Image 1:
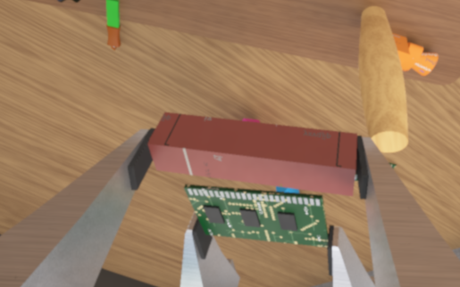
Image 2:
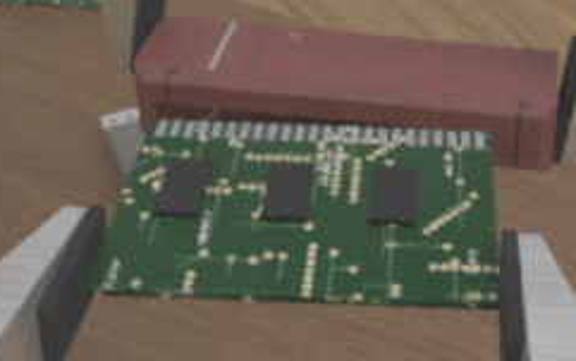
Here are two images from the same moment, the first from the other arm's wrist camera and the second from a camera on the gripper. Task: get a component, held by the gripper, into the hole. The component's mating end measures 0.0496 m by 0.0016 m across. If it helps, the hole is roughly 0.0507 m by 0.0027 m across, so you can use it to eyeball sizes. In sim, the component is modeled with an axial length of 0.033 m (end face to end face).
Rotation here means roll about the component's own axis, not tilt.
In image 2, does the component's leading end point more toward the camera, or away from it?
Away
